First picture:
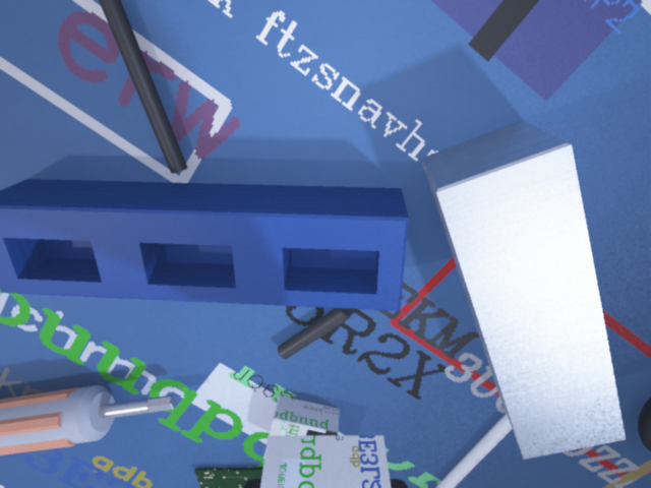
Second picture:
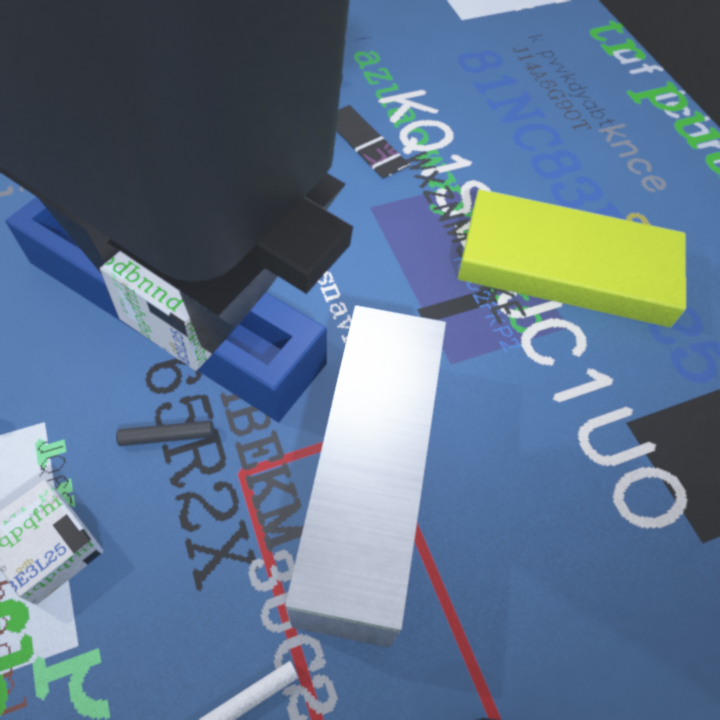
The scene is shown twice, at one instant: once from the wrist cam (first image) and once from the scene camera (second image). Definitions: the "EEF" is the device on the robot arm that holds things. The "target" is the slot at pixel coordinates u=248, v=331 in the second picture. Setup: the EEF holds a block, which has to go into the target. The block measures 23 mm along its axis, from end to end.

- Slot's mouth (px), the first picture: (330, 271)
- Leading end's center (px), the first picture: (325, 453)
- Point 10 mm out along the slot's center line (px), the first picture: (327, 290)
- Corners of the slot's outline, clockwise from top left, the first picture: (282, 247), (379, 251), (376, 294), (284, 290)
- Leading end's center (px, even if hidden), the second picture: (174, 328)
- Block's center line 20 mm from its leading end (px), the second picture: (163, 285)
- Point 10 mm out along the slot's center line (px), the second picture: (245, 313)
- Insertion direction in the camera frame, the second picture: [-0.05, 0.51, 0.86]
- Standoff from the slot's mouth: 36.1 mm
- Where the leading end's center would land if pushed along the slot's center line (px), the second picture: (197, 393)
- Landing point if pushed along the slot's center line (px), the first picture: (335, 349)
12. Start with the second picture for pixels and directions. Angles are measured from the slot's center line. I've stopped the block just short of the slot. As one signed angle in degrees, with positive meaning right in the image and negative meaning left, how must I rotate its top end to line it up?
-3°
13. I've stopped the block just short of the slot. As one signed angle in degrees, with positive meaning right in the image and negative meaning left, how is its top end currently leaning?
3°
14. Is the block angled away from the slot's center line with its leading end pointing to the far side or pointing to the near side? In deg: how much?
Far side, 4°
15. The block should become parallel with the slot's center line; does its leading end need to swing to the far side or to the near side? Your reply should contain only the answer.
Near side
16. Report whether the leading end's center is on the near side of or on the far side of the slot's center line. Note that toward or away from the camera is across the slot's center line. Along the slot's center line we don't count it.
Near side
